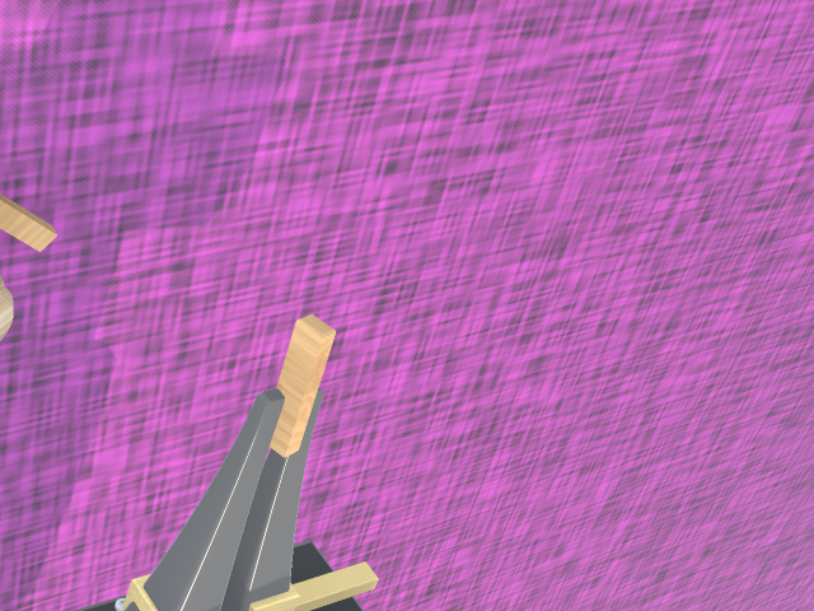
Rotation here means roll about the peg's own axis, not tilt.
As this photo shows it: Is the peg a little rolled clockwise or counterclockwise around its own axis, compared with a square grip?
Counterclockwise
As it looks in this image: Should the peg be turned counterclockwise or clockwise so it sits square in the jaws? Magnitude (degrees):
Clockwise, 14.0°
